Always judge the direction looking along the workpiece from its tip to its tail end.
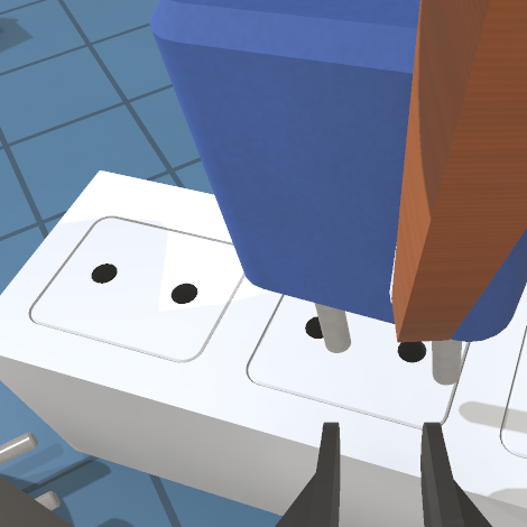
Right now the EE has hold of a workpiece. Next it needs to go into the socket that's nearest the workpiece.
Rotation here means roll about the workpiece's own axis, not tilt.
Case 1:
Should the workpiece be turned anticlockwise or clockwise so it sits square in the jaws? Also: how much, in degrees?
28° clockwise
